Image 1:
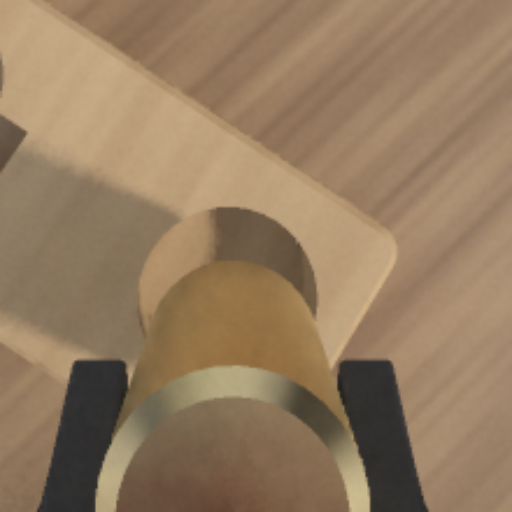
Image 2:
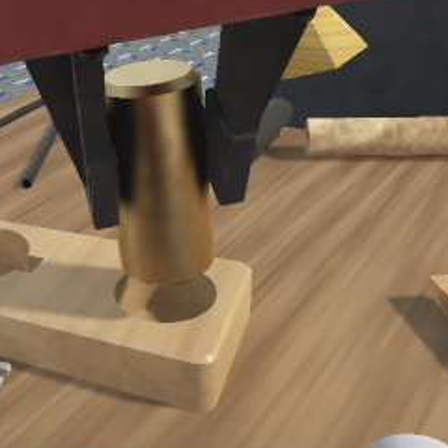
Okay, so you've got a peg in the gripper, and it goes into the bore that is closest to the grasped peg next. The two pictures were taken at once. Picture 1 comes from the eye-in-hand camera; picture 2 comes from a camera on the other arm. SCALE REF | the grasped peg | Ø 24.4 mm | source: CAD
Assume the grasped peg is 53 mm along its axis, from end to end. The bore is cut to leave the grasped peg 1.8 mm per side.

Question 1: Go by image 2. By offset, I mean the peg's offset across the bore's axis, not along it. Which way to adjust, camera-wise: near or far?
Far.

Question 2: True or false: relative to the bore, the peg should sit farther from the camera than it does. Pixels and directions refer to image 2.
True

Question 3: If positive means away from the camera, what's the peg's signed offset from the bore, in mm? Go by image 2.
-3.6 mm

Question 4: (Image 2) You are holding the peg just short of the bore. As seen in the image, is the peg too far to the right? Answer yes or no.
Yes

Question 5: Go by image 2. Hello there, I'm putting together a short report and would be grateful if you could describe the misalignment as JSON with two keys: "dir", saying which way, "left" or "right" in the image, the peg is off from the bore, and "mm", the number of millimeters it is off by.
{"dir": "right", "mm": 0.9}

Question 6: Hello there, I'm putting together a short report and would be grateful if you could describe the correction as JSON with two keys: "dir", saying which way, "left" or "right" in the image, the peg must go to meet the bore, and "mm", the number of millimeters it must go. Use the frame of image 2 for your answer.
{"dir": "left", "mm": 0.9}

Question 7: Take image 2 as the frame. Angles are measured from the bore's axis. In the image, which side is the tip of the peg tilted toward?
Right

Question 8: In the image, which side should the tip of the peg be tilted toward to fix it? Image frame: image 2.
Left
